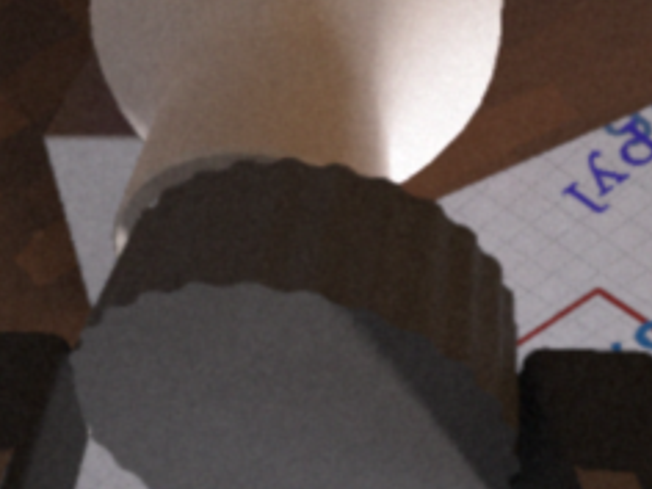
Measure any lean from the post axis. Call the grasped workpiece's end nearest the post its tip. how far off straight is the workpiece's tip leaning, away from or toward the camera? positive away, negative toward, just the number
-3°
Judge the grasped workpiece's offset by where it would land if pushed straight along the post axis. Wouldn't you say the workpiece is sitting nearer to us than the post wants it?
Yes
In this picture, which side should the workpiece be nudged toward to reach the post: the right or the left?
It should be nudged toward the left.
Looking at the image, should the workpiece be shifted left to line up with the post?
Yes
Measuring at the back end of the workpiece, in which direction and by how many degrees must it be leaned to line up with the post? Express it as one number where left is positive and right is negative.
-6°
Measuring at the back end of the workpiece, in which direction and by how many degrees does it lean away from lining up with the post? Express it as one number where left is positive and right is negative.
+6°
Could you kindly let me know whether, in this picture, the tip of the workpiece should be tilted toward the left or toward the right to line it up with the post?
The tip should be tilted toward the left.
